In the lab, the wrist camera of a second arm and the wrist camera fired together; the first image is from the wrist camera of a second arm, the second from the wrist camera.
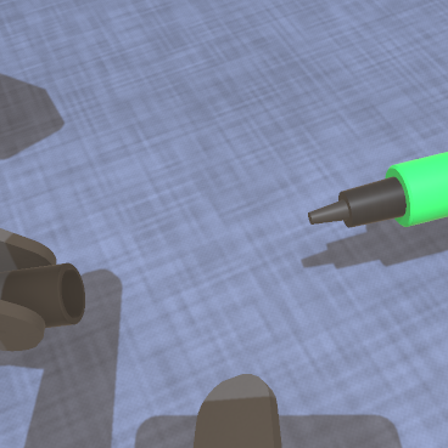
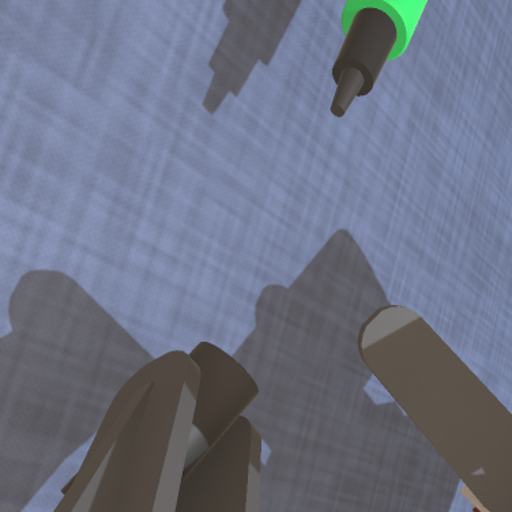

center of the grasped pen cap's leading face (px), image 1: (72, 293)
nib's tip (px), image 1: (310, 218)
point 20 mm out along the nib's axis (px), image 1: (231, 238)
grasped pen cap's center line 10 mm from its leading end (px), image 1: (33, 298)
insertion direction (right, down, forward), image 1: [0.96, -0.25, 0.12]
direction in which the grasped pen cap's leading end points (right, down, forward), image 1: [0.98, -0.13, -0.15]
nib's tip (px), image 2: (337, 110)
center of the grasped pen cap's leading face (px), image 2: (229, 368)
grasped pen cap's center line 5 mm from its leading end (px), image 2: (212, 387)
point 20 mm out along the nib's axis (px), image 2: (302, 187)
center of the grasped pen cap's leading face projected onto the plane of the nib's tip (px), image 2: (340, 124)
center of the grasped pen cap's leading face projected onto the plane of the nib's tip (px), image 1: (314, 232)

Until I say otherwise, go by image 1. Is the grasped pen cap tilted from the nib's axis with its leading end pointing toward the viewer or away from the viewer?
toward

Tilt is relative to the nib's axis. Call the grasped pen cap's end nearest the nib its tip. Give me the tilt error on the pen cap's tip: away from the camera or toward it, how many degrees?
Toward the camera, 15.6°

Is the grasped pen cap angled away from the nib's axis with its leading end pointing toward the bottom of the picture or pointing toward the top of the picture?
down

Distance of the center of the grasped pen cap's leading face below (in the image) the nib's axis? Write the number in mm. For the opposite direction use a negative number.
4

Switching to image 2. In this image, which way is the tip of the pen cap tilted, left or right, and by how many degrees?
Right, 16.8 degrees

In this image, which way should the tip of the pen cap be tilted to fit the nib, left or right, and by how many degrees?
Left, 16.8 degrees
